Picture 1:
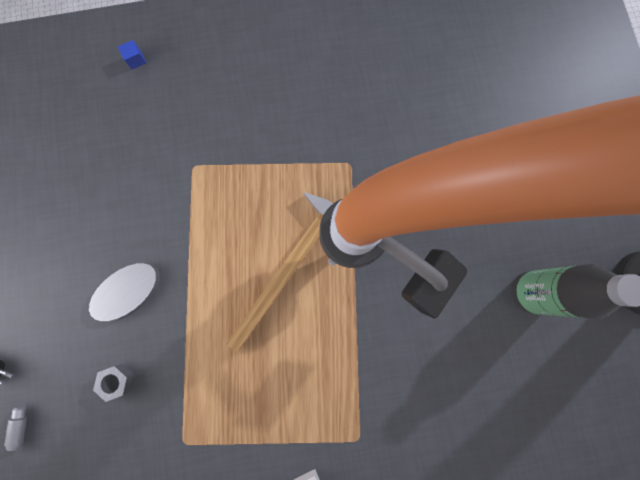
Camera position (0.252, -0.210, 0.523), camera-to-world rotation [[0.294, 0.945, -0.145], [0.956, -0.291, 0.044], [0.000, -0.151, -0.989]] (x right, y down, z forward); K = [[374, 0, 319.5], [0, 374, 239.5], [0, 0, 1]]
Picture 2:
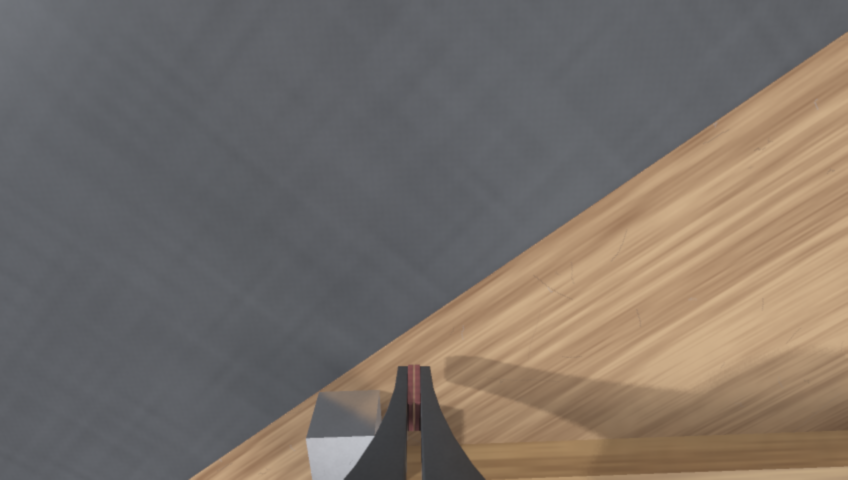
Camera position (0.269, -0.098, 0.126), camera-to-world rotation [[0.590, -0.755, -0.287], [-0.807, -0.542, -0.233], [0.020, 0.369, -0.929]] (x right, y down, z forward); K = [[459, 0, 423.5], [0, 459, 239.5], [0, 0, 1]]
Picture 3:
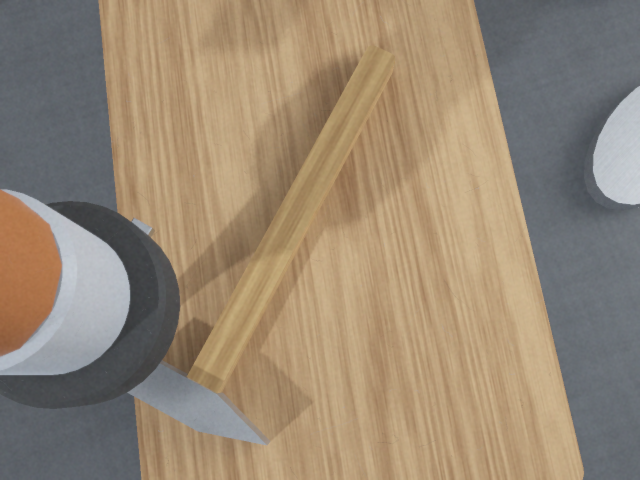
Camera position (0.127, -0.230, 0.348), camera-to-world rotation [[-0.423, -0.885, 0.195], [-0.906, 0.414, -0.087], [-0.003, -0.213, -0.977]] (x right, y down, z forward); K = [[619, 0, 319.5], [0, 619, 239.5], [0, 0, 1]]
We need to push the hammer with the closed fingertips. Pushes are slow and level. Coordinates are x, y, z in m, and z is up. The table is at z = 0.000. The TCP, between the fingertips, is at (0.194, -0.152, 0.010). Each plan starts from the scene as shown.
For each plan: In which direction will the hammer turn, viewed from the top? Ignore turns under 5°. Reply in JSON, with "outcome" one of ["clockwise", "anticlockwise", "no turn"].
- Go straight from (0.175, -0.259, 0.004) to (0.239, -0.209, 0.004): {"outcome": "anticlockwise"}
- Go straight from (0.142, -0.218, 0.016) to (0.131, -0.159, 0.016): {"outcome": "clockwise"}
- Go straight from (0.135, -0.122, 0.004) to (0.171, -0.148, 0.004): {"outcome": "clockwise"}
